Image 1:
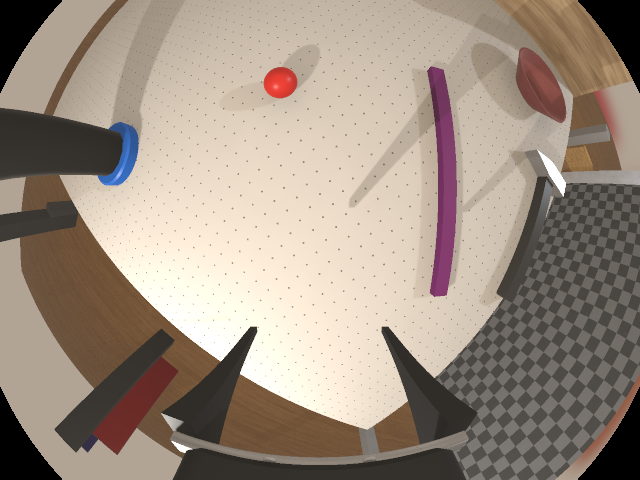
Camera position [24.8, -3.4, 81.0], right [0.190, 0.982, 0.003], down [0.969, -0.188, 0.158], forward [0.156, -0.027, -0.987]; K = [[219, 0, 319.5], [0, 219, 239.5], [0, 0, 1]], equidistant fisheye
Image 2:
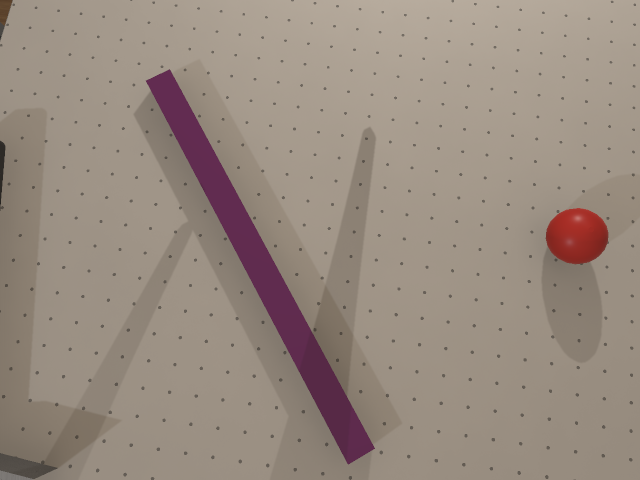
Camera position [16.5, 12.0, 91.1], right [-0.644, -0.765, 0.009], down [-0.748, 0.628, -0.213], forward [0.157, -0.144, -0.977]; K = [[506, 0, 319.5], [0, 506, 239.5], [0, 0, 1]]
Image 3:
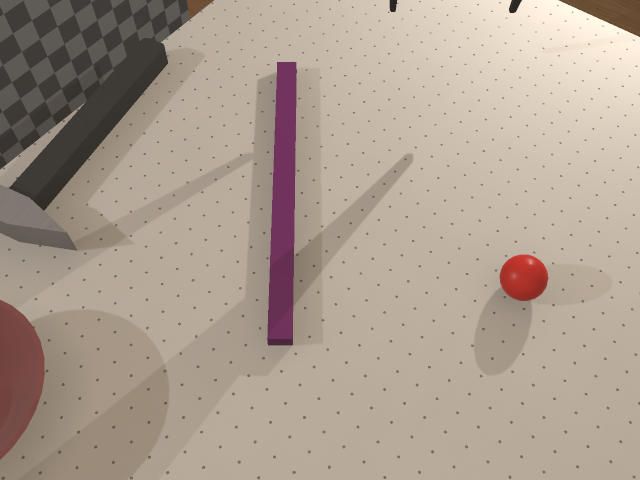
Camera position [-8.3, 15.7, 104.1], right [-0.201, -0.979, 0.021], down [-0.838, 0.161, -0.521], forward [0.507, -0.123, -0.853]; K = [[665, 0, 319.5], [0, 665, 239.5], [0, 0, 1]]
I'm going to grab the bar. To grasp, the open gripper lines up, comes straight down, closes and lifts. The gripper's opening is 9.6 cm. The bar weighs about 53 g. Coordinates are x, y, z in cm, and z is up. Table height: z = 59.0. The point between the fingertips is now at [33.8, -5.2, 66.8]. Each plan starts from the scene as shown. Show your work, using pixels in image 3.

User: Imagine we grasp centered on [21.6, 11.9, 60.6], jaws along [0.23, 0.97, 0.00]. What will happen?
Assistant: Open fingertips: [217, 199] and [338, 204]
Their height above the table: 1.6 cm
Way in: clear.
Between the pads: nothing. They close 0.4 cm short of it.
Answer: The fingers miss it, and close on air.

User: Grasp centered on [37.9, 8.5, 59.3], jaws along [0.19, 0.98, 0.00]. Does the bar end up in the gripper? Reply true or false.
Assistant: Open fingertips: [234, 63] and [336, 64]
Their height above the table: 0.3 cm
Way in: clear.
Between the pads: nothing. They close 0.5 cm to the side of it.
Answer: false

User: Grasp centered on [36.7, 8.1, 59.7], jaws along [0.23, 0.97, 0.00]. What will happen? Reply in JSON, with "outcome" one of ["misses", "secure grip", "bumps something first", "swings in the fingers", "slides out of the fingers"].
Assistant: Open fingertips: [239, 67] and [343, 70]
Their height above the table: 0.7 cm
Way in: clear.
The fingers overlap it by 0.5 cm from their tips.
Width at the pads: 1.7 cm
Once gripped, the pads press on it head-on.
Weight: about 53 g
Center of mass: [284, 186], 13.4 cm horizontally from the middle of where it's gripped
The pads can hold that.
Answer: {"outcome": "secure grip"}

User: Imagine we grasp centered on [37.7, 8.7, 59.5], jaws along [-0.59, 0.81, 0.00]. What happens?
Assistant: Open fingertips: [246, 91] and [318, 38]
Their height above the table: 0.5 cm
Way in: clear.
The fingers overlap it by 0.7 cm from their tips.
They only catch its edge, so the first finger pushes it aside.
Answer: A finger catches its edge, and pushes it aside.

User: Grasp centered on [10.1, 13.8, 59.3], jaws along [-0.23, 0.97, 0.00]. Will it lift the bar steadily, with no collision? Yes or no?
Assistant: Open fingertips: [217, 371] and [340, 319]
Their height above the table: 0.3 cm
Way in: clear.
The fingers overlap it by 0.9 cm from their tips.
They meet a corner or a slope.
That's too steep for friction to hold.
Answer: No
